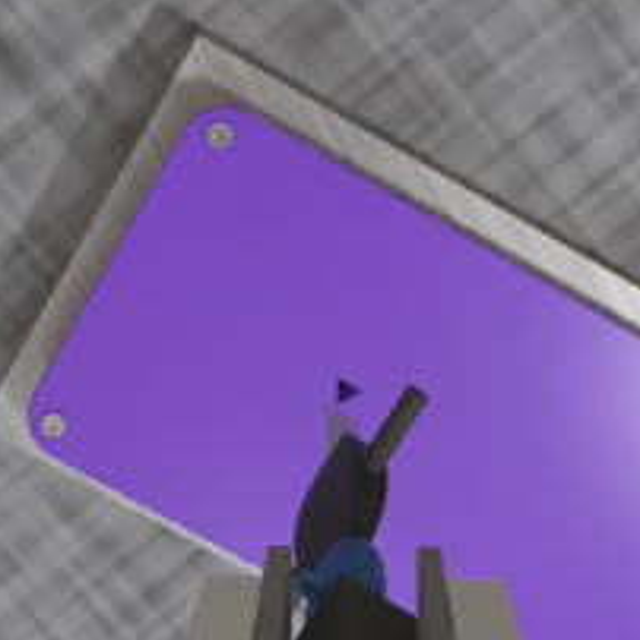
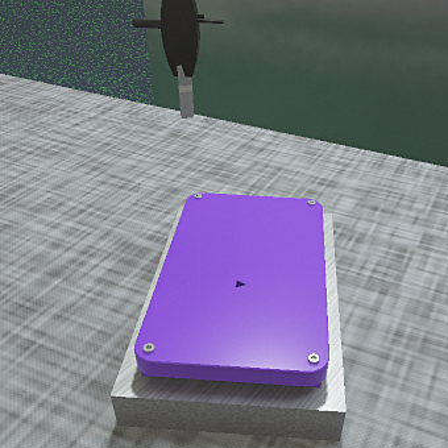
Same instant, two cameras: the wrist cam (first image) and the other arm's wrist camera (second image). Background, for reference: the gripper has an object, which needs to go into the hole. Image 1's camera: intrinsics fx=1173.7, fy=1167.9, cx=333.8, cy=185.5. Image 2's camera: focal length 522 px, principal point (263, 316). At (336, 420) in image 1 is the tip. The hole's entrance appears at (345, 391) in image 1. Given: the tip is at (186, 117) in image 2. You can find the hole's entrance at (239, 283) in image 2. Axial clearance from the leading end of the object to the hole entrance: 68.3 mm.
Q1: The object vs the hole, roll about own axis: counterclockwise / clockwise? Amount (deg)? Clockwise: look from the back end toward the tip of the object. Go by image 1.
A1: Hard to tell from this view: probably between 20° clockwise and 13° counterclockwise. A closer look or another angle would help.
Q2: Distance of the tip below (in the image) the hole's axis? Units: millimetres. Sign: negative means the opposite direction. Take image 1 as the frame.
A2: -18.1
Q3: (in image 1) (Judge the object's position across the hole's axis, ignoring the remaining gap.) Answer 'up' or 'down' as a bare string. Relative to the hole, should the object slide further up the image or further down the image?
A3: down
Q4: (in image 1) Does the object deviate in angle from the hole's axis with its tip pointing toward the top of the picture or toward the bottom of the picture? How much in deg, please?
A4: 0°
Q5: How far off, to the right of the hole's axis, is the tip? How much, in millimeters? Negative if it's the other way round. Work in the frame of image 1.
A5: -2.7
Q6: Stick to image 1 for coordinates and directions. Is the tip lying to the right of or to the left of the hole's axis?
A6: Left
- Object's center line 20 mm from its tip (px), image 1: (340, 494)
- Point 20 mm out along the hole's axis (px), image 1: (348, 432)
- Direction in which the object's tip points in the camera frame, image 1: [-0.01, -0.13, 0.99]
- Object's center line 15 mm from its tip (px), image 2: (182, 61)
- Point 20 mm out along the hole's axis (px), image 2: (239, 240)
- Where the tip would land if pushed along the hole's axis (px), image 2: (198, 300)
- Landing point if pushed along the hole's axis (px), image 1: (329, 284)
